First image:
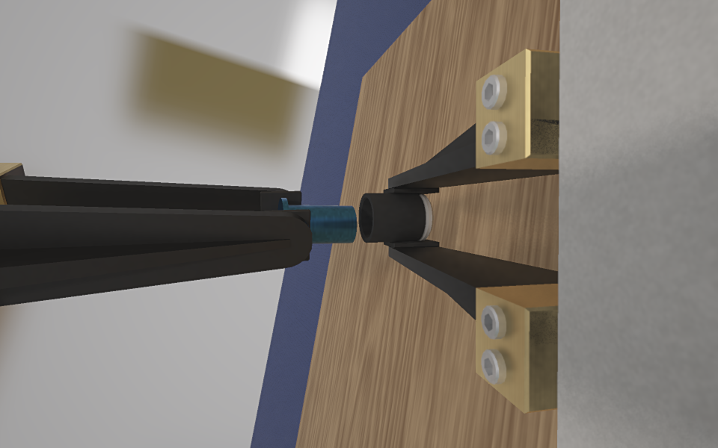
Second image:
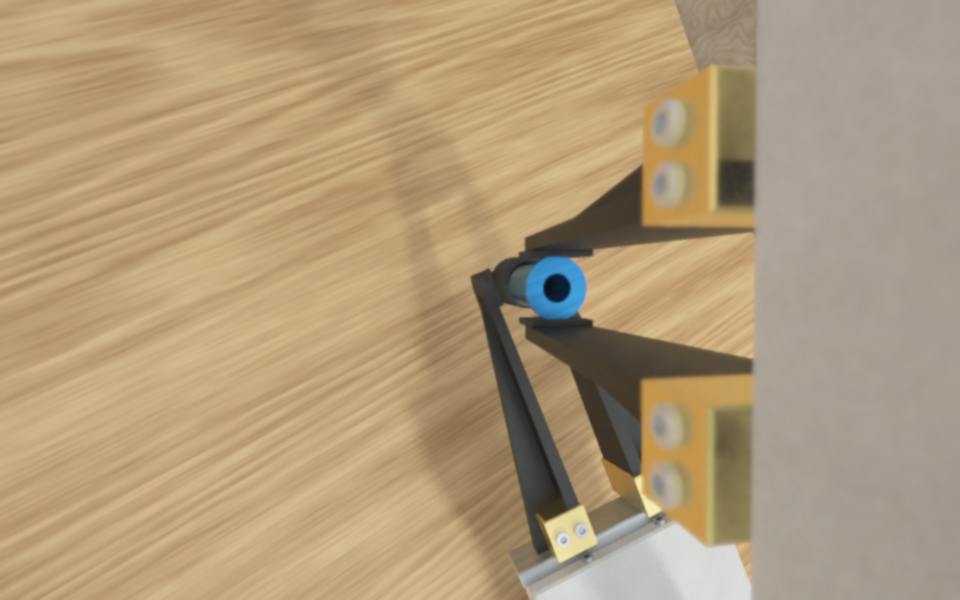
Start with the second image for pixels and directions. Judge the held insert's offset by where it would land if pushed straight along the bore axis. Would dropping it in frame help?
No

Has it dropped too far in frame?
Yes

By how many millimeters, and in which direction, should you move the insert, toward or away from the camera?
2.2 mm away from the camera
